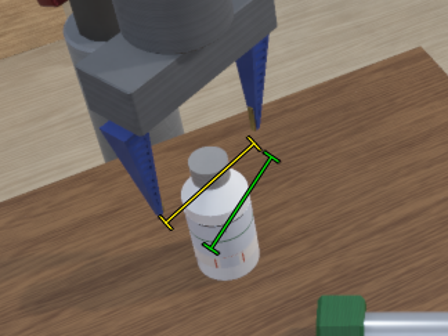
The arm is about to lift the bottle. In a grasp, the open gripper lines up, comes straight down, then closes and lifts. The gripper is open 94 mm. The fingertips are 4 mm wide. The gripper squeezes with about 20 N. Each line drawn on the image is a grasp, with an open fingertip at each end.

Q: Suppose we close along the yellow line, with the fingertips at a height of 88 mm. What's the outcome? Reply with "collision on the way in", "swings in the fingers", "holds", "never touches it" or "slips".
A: holds
